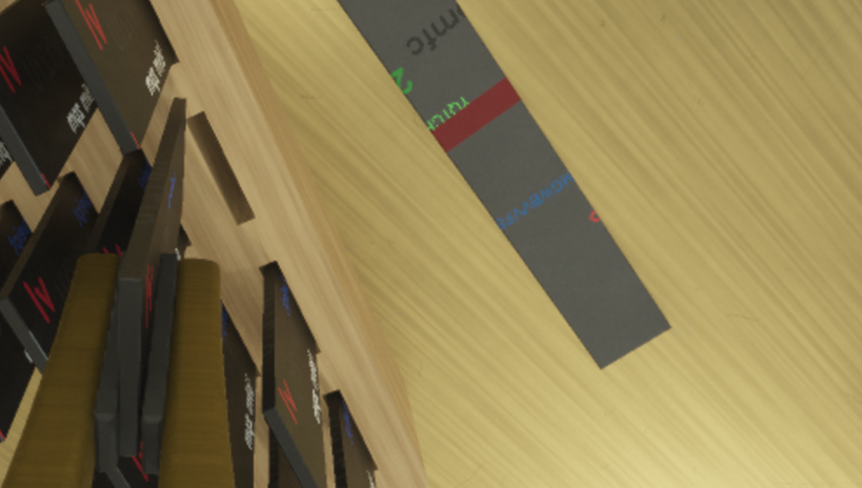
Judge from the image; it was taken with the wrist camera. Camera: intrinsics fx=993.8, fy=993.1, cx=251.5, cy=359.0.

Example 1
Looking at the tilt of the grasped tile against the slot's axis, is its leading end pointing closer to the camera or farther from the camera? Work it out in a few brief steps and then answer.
If it were straight, the grasped tile would be seen about 18° from end-on
It's seen about 15° from end-on
Its rear end leans 18 - 15 = 3° closer to the camera, so its leading end points farther from the camera
Answer: Farther

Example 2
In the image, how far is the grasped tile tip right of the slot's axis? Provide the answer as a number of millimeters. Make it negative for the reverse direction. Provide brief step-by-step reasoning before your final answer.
Leading end at [178, 155], slot at [221, 170]
Gap along the axis ≈ 2.0 mm
Pushed straight in, it lands at [179, 151]
Its miss has a component of 44.5 px left
Scale that way ≈ 5.67 px/mm
Offset = 44.5 / 5.67 = 7.8 mm
Answer: -7.8

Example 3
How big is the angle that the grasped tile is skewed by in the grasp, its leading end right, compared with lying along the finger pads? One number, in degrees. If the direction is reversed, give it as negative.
1

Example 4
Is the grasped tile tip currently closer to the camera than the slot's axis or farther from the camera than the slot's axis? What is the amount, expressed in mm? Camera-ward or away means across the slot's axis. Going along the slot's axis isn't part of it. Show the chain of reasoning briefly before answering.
Leading end at [178, 155], slot at [221, 170]
Gap along the axis ≈ 2.0 mm
Pushed straight in, it lands at [179, 151]
Its miss has a component of 8.8 px closer to the camera
Scale that way ≈ 5.45 px/mm
Offset = 8.8 / 5.45 = 1.6 mm
Answer: Closer, 1.6 mm

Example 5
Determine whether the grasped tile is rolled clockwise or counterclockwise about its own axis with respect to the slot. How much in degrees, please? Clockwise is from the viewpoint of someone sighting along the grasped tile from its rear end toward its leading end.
Clockwise, 29°

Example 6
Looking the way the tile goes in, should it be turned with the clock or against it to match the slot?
Against it
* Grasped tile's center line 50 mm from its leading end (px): [155, 255]
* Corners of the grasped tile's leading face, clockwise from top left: [173, 97], [186, 97], [182, 210], [170, 210]
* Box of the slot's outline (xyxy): [184, 110, 256, 225]
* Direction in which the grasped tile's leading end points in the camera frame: [-0.01, -0.44, 0.90]
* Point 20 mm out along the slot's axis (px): [215, 210]
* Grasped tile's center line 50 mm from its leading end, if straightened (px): [147, 273]
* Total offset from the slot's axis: 8.0 mm
